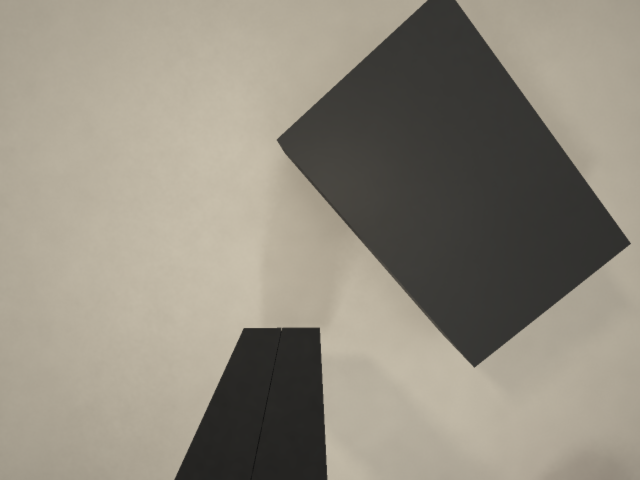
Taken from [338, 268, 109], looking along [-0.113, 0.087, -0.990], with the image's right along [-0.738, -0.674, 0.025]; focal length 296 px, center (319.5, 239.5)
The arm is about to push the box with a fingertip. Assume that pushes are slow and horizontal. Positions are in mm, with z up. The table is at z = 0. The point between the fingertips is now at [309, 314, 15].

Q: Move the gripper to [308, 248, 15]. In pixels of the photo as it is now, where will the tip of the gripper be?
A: [423, 215]

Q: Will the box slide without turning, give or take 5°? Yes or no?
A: Yes

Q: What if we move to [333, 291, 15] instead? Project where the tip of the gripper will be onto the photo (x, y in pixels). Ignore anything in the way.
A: [276, 260]
